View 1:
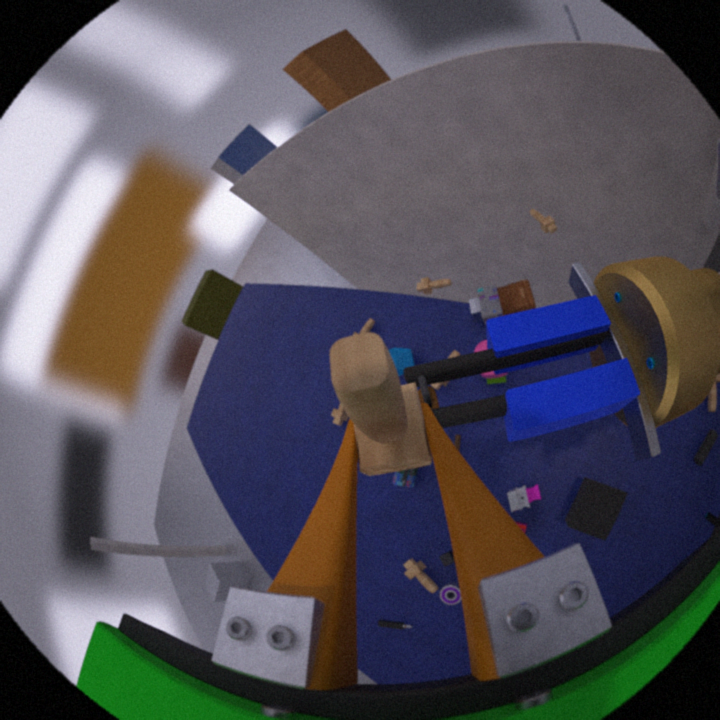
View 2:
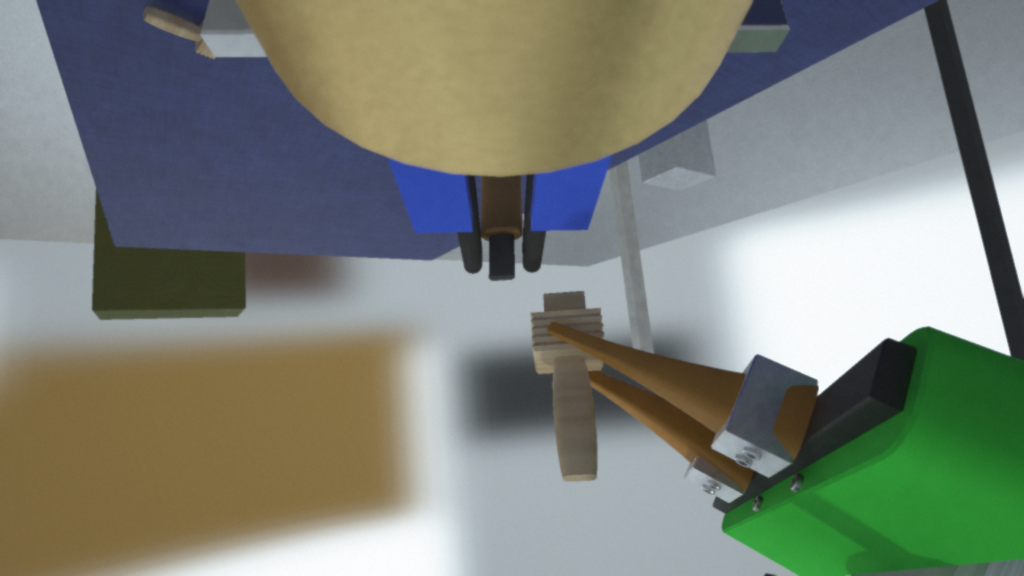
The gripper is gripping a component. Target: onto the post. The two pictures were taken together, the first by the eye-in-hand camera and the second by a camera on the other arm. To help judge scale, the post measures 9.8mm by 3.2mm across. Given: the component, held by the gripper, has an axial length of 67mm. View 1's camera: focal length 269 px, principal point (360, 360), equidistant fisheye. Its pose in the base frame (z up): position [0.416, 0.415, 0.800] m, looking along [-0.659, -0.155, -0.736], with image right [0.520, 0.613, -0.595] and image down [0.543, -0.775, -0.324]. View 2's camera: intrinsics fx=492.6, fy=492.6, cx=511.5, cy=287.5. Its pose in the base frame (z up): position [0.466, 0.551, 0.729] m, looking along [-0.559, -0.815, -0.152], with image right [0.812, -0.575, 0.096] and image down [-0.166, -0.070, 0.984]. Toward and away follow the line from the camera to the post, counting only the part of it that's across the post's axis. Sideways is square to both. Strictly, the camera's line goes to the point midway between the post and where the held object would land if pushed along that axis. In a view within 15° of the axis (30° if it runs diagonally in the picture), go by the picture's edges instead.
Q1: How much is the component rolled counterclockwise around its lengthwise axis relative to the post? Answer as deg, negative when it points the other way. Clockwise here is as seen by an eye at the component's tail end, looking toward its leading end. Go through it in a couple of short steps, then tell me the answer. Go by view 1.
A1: Across its leading end, its midline runs from (385, 444) to (408, 440)
Matched to the post, that would run from (385, 444) to (408, 440)
So it's rolled about 0°
=> 0
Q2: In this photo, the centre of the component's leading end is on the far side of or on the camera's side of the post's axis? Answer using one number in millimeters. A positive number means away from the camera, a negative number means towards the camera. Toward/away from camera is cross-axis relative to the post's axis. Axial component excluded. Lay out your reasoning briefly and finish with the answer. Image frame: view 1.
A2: View 1: leading end at (397, 442), post at (423, 384)
View 2: leading end at (563, 297), post at (501, 279)
Let g be the gap along the axis, d the offset away from view 1's camera, and s the offset to the right in view 1
s ≈ -20.3 mm
In view 1 it looks -19.1 mm out along the axis: 0.41 g + 0.89 d + 0.19 s = -19.1
In view 2 it looks 7.3 mm out along the axis: 0.89 g + 0.17 d - 0.43 s = 7.3
Solving: g = 1.8 mm, d = -18.0 mm
=> -18.0
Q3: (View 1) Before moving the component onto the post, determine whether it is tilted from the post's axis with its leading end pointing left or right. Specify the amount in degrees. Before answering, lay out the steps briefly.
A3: Leading end at (397, 442)
50 mm back along its center line: (375, 396)
If it were straight, that would be at (353, 398)
The difference has a component of 20.7 px right
At about 4.42 px/mm, that's 20.7 / 4.42 = 4.7 mm
Its tail end leans asin(4.7 / 50) = 5° that way, so its leading end points left
=> Left, 5 degrees
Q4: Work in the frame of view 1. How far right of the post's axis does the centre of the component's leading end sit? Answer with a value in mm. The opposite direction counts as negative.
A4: -20.3
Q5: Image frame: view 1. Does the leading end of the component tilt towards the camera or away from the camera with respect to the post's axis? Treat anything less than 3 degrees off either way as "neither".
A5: neither
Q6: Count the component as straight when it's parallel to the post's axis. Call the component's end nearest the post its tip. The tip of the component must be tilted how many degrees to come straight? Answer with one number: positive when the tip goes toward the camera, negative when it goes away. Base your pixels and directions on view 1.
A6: +2°
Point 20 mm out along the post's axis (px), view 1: (416, 362)
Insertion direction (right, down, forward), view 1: [0.32, 0.47, 0.82]
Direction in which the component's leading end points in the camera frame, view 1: [0.22, 0.49, 0.85]
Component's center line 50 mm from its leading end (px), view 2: (575, 425)
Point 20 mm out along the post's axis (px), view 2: (502, 330)
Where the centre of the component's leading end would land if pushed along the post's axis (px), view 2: (563, 293)
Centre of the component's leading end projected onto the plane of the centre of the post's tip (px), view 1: (397, 443)
